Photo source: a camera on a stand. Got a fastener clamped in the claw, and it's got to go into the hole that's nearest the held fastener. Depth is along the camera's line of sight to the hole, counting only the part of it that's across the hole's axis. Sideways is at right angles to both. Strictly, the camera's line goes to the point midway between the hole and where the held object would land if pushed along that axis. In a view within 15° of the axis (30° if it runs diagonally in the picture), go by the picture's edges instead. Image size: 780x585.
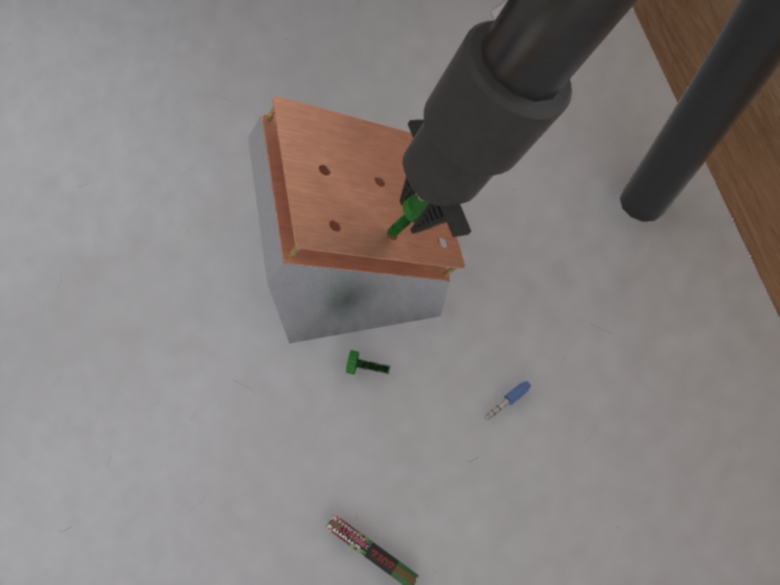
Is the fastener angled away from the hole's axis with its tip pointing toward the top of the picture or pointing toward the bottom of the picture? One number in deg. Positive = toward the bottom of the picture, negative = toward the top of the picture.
-1
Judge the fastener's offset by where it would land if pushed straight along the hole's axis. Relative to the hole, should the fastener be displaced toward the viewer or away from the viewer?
Away from the viewer
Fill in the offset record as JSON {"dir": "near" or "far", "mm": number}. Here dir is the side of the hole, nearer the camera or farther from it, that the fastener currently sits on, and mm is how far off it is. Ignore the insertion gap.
{"dir": "near", "mm": 3}
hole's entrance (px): (392, 234)
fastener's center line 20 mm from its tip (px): (404, 220)
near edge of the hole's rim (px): (389, 237)
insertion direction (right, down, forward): [-0.53, 0.45, 0.72]
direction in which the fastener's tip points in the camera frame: [-0.54, 0.42, 0.73]
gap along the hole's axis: 3 mm
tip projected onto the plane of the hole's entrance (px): (389, 234)
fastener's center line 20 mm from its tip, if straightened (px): (404, 220)
